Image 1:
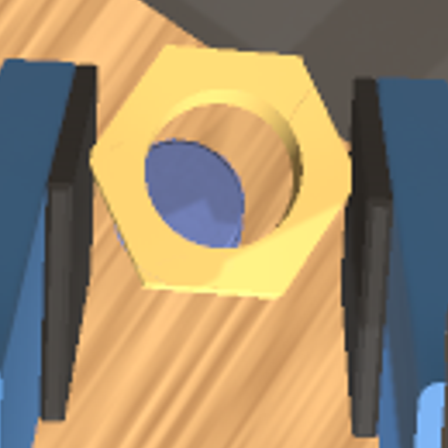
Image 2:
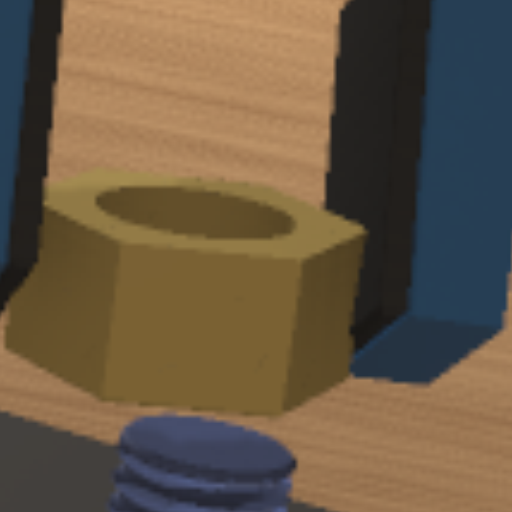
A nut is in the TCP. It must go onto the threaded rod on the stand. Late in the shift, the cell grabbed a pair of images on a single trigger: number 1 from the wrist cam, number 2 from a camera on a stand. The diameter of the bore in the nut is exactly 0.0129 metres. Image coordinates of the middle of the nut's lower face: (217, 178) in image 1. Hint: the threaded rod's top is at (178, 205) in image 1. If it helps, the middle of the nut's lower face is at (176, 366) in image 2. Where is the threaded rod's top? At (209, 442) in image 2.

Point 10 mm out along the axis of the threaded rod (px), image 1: (176, 196)
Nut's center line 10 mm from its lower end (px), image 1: (223, 168)
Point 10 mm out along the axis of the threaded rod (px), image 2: (235, 295)
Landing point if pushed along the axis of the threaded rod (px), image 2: (162, 445)
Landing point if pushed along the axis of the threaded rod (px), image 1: (217, 184)
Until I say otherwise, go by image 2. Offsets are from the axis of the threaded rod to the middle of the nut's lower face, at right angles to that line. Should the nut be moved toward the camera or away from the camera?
away from the camera
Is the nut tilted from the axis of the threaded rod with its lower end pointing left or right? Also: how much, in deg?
Right, 2.4 deg
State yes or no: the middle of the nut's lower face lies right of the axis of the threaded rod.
No
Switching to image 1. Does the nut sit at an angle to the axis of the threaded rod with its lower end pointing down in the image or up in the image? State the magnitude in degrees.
Up, 0.3 deg
